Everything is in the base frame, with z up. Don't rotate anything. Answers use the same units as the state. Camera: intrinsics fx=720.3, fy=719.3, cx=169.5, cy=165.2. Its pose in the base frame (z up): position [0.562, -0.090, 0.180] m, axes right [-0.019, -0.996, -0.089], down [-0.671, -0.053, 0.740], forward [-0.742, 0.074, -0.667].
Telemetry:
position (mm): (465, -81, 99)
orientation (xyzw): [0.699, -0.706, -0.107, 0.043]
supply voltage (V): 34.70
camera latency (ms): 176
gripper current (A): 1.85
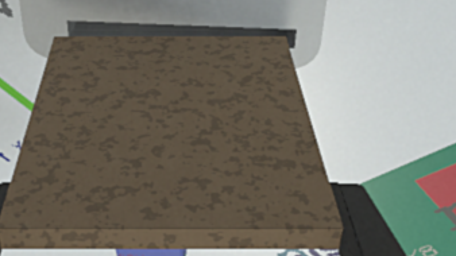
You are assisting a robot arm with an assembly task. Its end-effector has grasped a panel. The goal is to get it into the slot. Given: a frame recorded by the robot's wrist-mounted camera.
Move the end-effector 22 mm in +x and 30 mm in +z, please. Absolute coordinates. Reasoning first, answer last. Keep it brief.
Now at (465, -81, 99)
Move by (22, 0, 30)
x: 465 + 22 = 487
y: -81 + 0 = -81
z: 99 + 30 = 129
Answer: (487, -81, 129)
